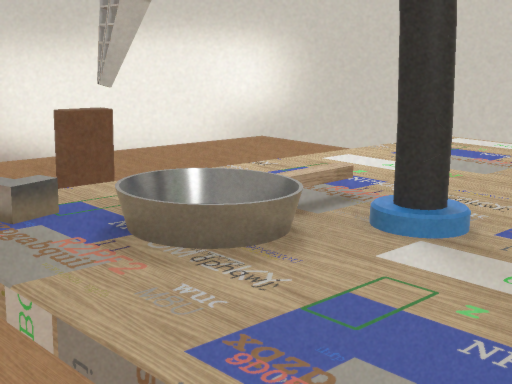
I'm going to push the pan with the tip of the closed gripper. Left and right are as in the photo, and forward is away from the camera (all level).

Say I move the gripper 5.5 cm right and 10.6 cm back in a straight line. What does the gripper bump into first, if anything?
Nothing
